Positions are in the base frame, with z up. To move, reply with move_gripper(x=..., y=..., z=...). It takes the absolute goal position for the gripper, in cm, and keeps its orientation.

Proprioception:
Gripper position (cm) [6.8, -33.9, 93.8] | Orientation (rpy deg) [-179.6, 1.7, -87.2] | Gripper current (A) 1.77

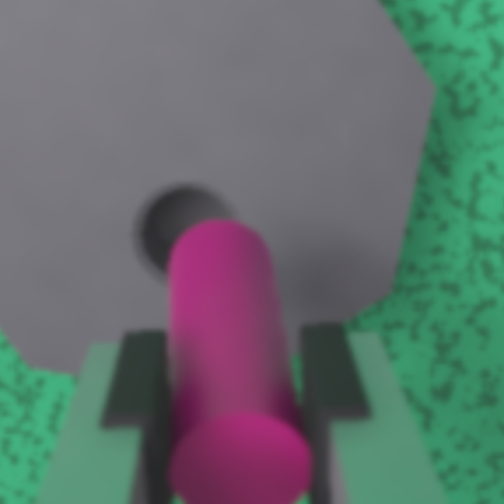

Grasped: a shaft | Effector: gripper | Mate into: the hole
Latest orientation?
[-179.6, 1.7, -87.2]

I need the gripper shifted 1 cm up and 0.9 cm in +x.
move_gripper(x=7.7, y=-33.9, z=94.8)
